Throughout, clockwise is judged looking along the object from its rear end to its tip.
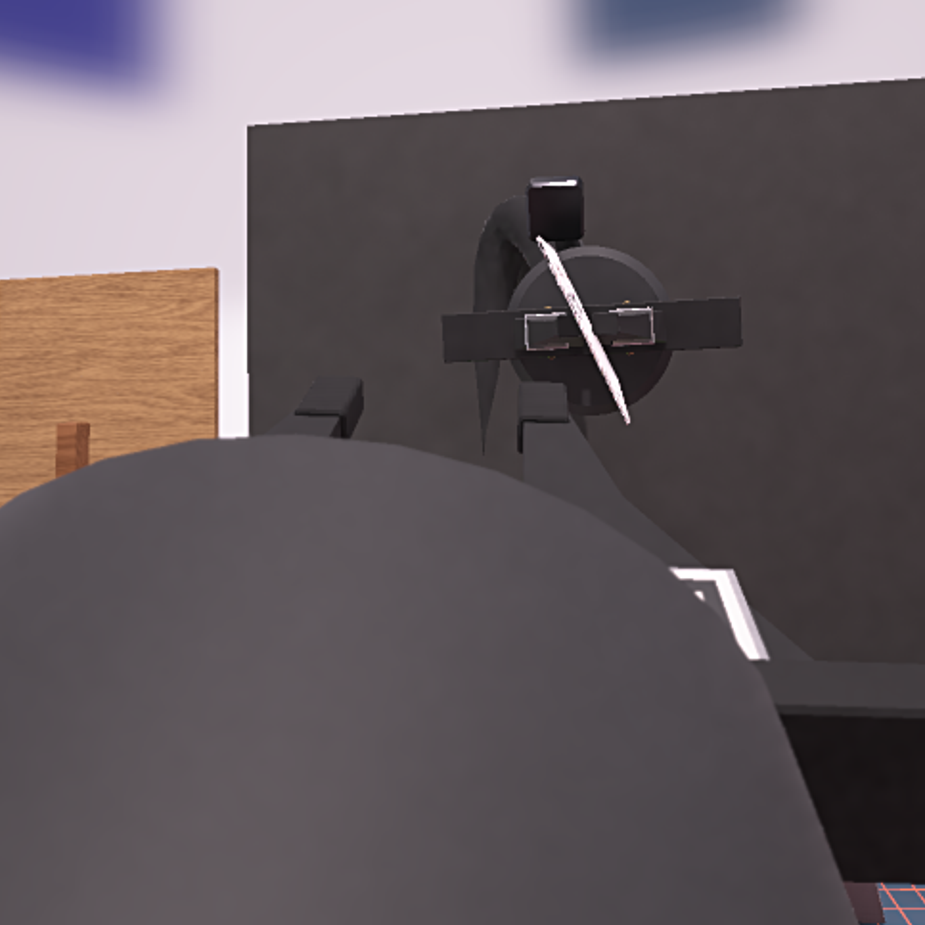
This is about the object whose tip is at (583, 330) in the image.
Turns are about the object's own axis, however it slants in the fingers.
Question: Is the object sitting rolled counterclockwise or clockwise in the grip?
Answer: clockwise
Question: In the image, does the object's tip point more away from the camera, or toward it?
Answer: toward
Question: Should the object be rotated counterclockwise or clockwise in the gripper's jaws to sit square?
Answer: counterclockwise
